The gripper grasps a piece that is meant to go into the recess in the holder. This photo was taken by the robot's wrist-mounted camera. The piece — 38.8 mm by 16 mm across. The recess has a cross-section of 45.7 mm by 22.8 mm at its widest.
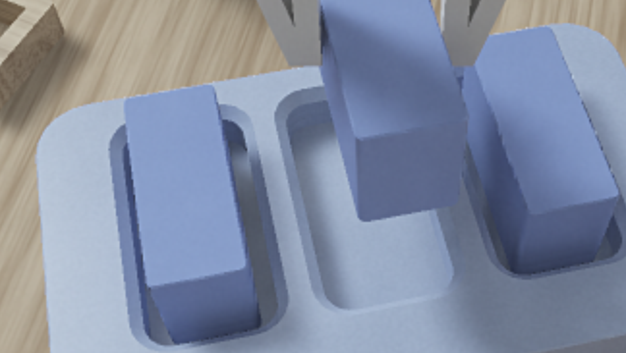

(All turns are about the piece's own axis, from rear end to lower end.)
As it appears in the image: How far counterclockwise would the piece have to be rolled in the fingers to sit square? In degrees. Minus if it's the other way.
-13
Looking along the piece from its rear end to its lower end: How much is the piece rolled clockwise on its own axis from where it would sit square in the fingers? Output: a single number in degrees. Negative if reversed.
-13
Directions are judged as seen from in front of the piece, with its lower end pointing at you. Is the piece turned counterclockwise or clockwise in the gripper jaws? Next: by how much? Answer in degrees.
clockwise, 13°
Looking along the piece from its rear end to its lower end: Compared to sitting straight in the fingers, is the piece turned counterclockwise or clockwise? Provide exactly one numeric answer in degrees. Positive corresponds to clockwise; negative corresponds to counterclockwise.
-13
